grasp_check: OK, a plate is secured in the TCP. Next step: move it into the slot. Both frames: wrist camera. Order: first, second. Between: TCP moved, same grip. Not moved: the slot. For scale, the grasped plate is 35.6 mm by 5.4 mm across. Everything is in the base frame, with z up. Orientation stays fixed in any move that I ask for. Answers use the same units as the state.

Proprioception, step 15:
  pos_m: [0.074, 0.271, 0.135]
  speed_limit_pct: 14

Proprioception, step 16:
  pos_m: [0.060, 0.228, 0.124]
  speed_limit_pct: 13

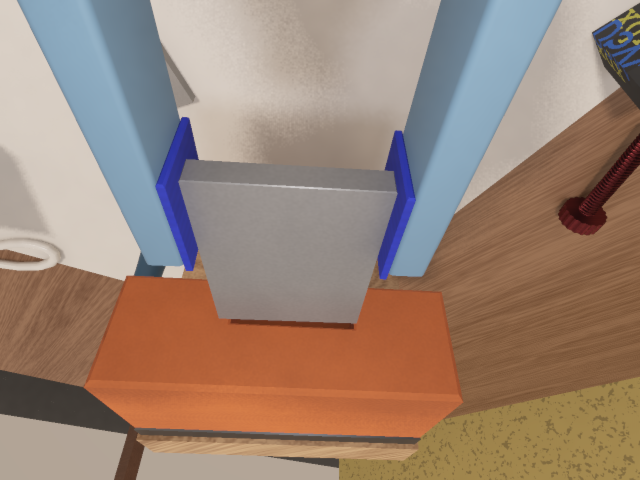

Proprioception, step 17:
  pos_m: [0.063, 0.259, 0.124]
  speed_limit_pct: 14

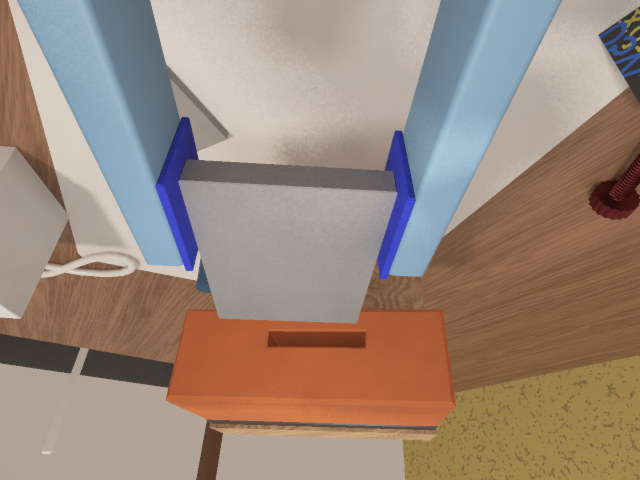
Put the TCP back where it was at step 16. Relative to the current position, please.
[-0.003, -0.031, 0.000]
